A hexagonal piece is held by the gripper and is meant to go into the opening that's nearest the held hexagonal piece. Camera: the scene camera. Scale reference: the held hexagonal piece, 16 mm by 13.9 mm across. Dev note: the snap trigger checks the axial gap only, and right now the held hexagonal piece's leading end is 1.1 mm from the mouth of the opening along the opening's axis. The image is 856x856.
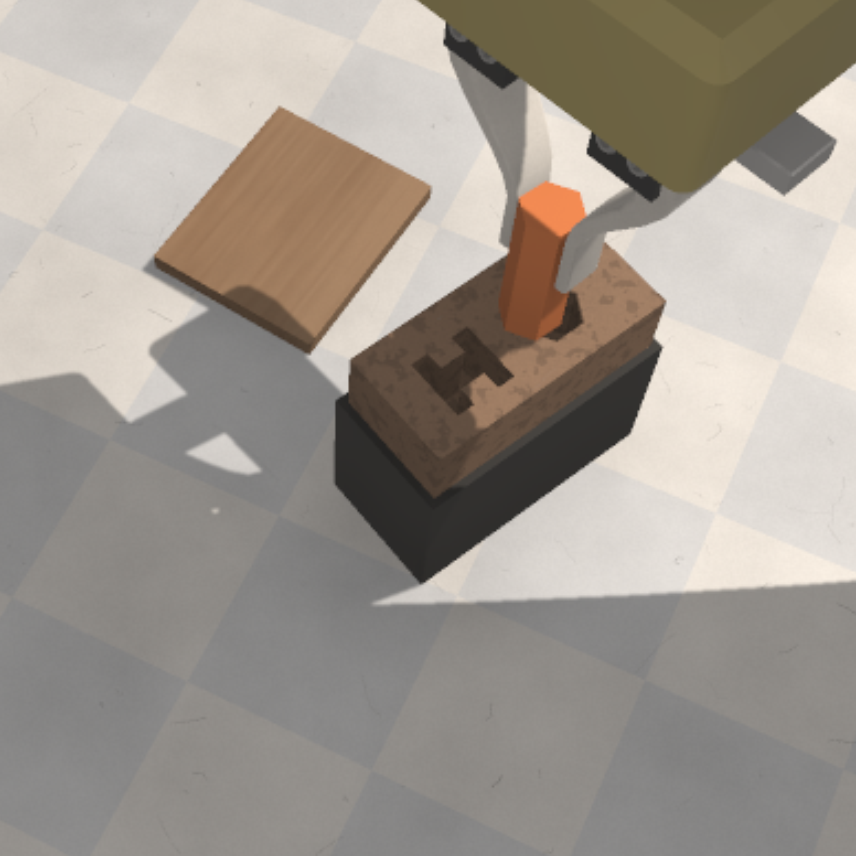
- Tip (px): (529, 313)
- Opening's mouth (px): (549, 310)
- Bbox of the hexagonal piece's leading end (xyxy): [498, 288, 559, 339]
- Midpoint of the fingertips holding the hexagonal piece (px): (546, 259)
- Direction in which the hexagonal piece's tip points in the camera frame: [0.00, 0.50, 0.86]
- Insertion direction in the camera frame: [0.02, 0.44, 0.90]
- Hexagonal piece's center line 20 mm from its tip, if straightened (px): (539, 267)
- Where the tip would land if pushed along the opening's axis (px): (528, 316)

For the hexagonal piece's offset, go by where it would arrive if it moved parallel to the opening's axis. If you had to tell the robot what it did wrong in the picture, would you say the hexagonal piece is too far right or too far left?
I'd say it's too far left.

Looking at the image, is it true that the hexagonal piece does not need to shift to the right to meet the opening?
No

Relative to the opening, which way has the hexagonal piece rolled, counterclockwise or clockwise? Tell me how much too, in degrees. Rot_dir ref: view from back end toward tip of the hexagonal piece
0°

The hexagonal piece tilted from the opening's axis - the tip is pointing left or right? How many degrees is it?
0°

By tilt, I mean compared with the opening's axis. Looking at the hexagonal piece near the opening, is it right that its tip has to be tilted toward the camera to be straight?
No

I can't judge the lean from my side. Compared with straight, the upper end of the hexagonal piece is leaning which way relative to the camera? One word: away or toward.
away

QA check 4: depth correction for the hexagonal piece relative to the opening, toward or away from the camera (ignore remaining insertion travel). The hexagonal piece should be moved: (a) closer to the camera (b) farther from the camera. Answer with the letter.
b

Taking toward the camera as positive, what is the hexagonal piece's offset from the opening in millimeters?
3 mm
